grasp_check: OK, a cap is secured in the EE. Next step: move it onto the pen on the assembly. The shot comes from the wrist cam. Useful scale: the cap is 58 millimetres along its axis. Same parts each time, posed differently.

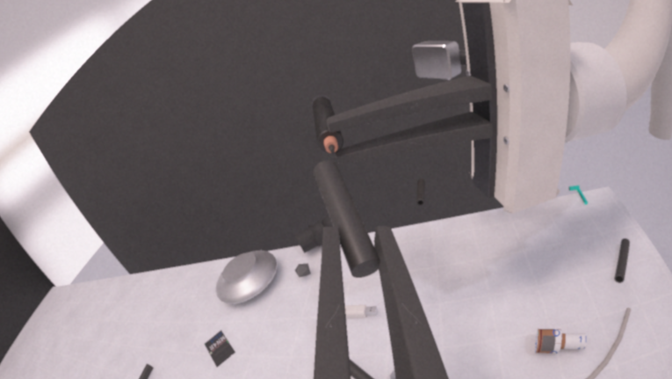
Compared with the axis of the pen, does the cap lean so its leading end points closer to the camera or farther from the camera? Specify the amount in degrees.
16.5° closer
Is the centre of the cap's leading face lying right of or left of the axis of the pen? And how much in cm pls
0.55 cm left

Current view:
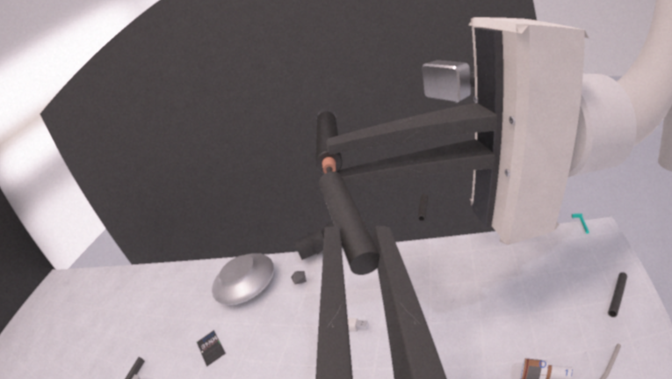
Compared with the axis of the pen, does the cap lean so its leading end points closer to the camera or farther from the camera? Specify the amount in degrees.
4.2° closer
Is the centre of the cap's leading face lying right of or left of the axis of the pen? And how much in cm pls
0.04 cm right

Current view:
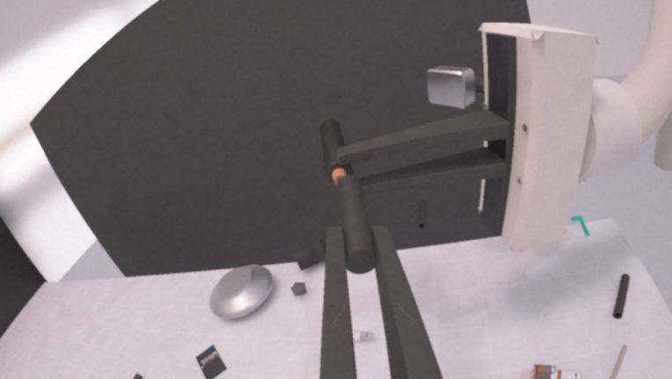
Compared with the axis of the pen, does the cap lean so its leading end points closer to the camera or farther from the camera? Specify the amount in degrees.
0.7° closer
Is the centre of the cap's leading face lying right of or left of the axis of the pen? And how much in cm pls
0.39 cm right

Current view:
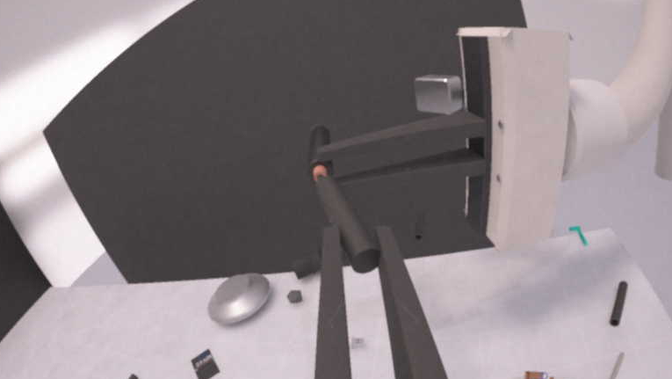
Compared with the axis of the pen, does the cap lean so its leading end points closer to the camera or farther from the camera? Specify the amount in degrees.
5.3° closer
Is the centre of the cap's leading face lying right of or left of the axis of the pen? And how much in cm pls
0.33 cm right
